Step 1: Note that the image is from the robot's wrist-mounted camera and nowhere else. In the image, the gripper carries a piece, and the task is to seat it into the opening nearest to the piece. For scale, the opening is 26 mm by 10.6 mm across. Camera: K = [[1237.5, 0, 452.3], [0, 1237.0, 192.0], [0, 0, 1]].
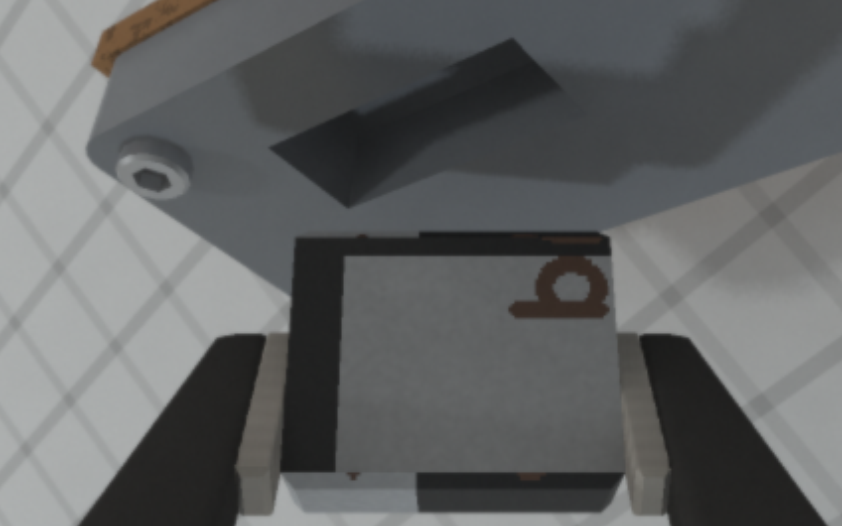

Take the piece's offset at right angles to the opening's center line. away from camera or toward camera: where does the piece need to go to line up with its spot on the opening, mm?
toward camera, 4 mm
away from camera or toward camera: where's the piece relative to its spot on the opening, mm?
away from camera, 4 mm
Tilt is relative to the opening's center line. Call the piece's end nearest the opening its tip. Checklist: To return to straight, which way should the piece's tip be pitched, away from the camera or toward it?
The tip should be pitched 8° away from the camera.
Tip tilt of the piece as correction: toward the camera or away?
As correction, the tip should be tilted 8° away from the camera.
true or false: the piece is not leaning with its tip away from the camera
true
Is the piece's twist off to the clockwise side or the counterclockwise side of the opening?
clockwise
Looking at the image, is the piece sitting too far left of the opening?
No
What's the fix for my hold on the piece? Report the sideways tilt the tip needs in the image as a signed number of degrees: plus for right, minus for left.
6°
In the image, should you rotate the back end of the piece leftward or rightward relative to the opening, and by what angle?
Leftward, 6°
